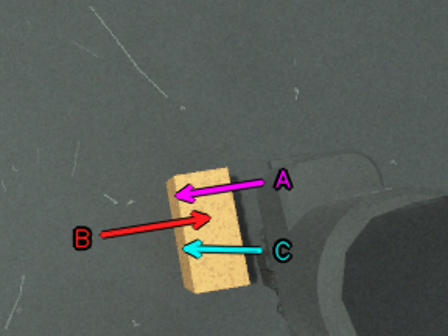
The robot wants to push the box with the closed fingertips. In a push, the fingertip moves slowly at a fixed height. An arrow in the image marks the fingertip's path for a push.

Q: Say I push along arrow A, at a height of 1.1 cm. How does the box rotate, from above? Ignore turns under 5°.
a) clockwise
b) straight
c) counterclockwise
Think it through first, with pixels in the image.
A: The push goes from (261, 182) to (178, 195).
In the image, it goes mostly left.
The center of mass is at (204, 229).
The push's line passes above the center of mass.
Pushing left, above the center of mass, turns it counterclockwise.
Answer: c
